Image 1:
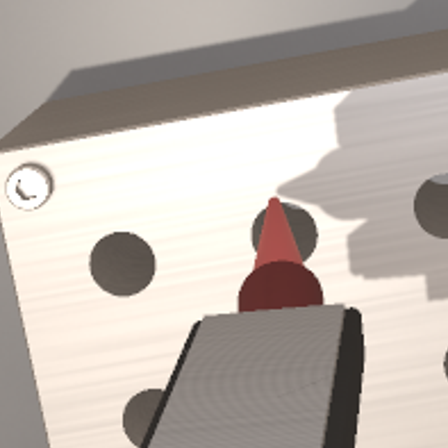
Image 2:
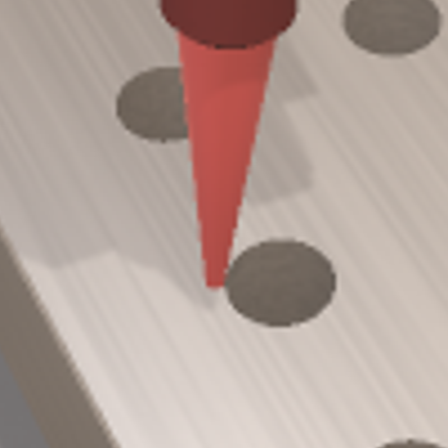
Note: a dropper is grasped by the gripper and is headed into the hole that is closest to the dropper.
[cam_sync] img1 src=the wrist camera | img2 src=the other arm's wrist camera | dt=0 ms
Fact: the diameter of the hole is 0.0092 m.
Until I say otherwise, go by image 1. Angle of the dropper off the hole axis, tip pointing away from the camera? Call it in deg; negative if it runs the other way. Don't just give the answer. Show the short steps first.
Tip at x=274, y=201
20 mm back along its center line: x=278, y=270
If it were straight, that would be at x=255, y=251
The difference has a component of 12.0 px away from the camera
At about 8.06 px/mm, that's 12.0 / 8.06 = 1.5 mm
Its rear end leans asin(1.5 / 20) = 4° that way, so its tip points toward the camera
Final answer: -4
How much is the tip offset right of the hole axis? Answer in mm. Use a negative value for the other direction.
-2.8
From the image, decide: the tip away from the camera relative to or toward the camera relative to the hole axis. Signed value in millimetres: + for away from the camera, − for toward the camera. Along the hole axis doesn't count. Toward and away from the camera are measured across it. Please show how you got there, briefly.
Image 1: tip at x=274, y=201, hole at x=284, y=235
Image 2: tip at x=214, y=283, hole at x=280, y=282
Let g be the gap along the axis, d the offset away from image 1's camera, and s the offset to the right in image 1
s ≈ -2.8 mm
In image 1 it looks -3.8 mm out along the axis: 0.33 g + 0.94 d + 0.02 s = -3.8
In image 2 it looks 0.2 mm out along the axis: 0.61 g - 0.07 d + 0.79 s = 0.2
Solving: g = 3.4 mm, d = -5.2 mm
Final answer: -5.2
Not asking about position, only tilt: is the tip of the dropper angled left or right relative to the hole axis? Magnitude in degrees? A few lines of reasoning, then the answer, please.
Tip at x=274, y=201
20 mm back along its center line: x=278, y=270
If it were straight, that would be at x=255, y=251
The difference has a component of 28.0 px right
At about 8.29 px/mm, that's 28.0 / 8.29 = 3.4 mm
Its rear end leans asin(3.4 / 20) = 10° that way, so its tip points left
Final answer: 10° left
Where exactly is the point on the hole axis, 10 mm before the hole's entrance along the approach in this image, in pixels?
x=276, y=260
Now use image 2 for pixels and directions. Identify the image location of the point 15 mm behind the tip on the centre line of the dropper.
x=222, y=138
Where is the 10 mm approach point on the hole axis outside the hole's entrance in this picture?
x=277, y=204
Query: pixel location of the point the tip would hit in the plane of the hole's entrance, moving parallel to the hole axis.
x=216, y=307
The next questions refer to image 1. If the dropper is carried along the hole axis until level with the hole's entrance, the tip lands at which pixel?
x=276, y=194
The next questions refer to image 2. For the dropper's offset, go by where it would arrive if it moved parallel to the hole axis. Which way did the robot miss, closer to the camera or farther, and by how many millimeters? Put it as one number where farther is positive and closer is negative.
-2.2 mm
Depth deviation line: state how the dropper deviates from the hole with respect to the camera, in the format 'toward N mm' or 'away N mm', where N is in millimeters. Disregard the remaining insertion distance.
toward 2.2 mm
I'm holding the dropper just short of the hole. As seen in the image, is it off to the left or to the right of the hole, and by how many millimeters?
To the left, 5.4 mm
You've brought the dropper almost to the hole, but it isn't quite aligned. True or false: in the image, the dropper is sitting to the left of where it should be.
True
